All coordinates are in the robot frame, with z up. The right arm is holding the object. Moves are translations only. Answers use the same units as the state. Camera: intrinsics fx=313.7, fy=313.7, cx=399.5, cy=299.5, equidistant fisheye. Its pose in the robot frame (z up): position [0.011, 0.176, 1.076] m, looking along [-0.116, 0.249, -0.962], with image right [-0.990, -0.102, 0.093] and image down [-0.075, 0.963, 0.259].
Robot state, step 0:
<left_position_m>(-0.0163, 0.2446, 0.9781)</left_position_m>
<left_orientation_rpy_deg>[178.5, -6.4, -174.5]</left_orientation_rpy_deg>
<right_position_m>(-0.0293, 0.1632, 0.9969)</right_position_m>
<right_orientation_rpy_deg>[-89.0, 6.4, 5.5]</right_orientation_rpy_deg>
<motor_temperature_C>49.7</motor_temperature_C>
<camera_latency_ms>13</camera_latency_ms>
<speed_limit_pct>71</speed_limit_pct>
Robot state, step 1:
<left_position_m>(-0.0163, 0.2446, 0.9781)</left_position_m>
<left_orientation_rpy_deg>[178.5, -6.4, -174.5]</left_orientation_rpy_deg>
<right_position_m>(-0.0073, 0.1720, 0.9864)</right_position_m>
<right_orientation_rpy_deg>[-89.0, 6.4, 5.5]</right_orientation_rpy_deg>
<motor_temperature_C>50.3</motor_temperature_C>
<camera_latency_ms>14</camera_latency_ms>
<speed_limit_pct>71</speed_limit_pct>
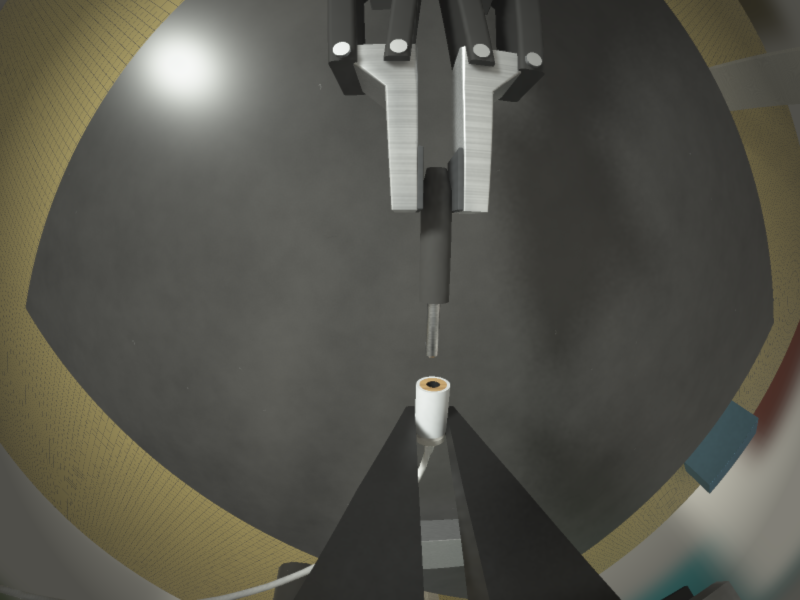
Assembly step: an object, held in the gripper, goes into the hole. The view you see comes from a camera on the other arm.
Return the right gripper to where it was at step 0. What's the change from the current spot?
(-0.0220, -0.0088, 0.0105)

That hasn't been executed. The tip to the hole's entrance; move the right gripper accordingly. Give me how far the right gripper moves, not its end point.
(-0.0025, 0.0112, -0.0013)
